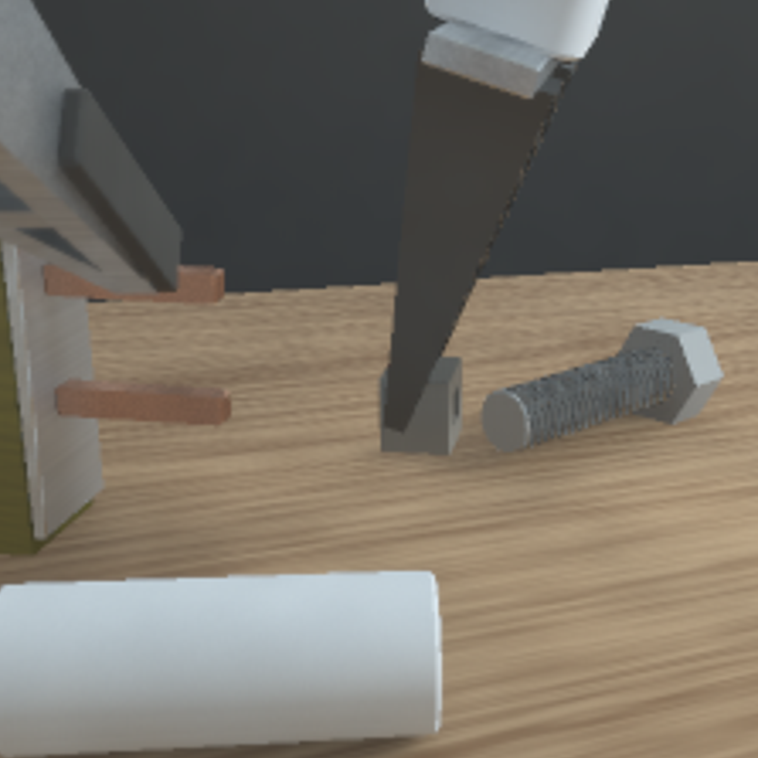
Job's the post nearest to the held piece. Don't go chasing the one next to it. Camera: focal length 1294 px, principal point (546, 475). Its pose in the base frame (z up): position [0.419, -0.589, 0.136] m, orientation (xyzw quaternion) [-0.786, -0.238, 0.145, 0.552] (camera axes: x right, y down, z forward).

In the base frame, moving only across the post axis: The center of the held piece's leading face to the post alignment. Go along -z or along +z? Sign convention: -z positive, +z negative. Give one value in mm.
3.8

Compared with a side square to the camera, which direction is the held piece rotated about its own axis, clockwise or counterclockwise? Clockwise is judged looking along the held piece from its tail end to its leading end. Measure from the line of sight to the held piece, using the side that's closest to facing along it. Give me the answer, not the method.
counterclockwise

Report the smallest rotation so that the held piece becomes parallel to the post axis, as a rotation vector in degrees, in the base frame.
[0, 0, 0]

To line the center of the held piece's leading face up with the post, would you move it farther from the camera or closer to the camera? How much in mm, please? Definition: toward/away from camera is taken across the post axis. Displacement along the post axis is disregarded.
Hard to tell from this view: somewhere between 9.0 mm closer and 2.0 mm farther. I'd look again from closer, or from another side.

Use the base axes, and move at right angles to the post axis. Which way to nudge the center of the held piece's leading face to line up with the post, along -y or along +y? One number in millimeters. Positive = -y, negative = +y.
0.5

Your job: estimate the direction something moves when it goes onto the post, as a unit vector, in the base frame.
[-0.89, -0.45, 0.00]

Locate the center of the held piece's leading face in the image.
(387, 402)

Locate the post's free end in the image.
(226, 407)

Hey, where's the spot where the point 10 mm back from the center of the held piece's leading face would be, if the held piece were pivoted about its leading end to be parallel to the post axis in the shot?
(428, 404)

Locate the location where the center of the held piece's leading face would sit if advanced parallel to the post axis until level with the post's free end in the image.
(226, 392)

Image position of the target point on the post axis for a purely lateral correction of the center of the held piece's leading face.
(387, 417)
